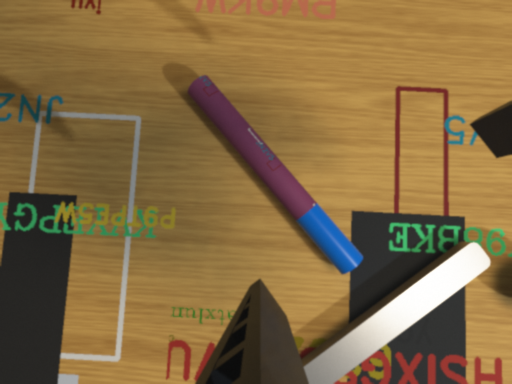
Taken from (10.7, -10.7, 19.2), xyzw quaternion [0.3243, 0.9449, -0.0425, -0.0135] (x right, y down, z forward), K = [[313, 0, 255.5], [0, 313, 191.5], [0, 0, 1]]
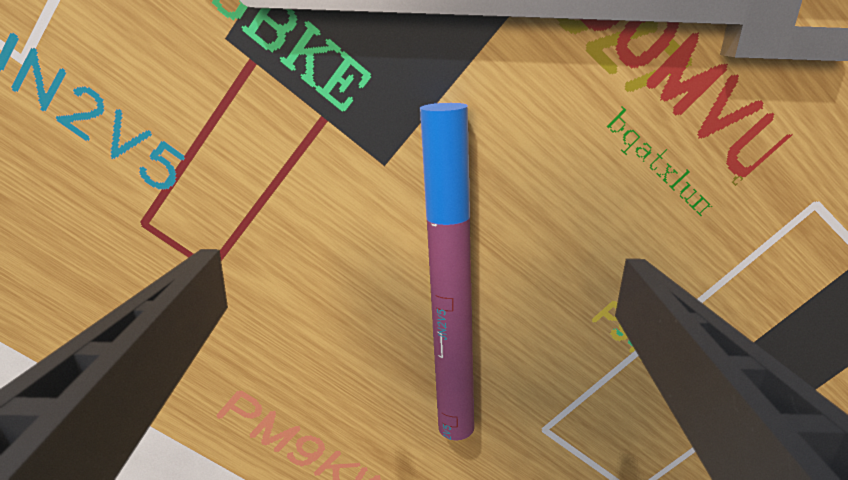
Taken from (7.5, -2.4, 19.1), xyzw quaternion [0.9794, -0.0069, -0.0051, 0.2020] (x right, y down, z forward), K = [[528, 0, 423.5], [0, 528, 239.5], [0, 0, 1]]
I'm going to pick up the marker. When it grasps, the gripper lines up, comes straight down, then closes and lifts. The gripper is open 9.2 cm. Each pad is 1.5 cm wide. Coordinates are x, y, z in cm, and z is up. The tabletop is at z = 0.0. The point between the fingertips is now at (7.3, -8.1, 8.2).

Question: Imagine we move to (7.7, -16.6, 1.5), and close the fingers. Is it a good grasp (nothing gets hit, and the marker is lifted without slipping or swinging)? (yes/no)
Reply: no
